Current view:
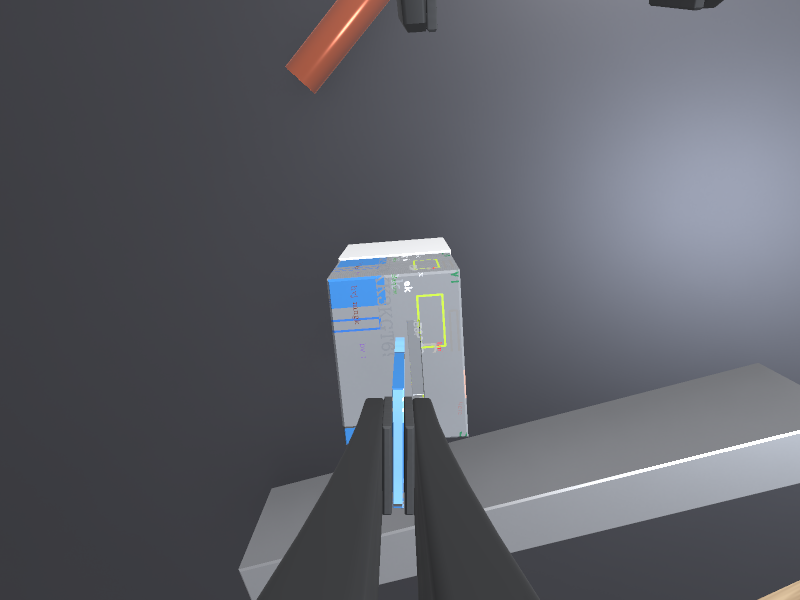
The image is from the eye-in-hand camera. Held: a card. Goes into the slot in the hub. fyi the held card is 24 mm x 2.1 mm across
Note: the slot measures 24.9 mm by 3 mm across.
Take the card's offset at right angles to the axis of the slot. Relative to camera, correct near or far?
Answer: Near
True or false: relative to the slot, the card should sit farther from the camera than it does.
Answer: False
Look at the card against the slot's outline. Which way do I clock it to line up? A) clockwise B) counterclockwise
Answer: B
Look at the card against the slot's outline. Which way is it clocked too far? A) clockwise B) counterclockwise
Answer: A
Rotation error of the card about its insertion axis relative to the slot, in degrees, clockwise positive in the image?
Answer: +4.4
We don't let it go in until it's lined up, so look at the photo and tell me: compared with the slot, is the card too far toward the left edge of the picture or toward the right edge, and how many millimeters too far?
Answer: Toward the left edge, 4 mm
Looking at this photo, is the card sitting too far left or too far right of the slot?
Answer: It's sitting too far left.
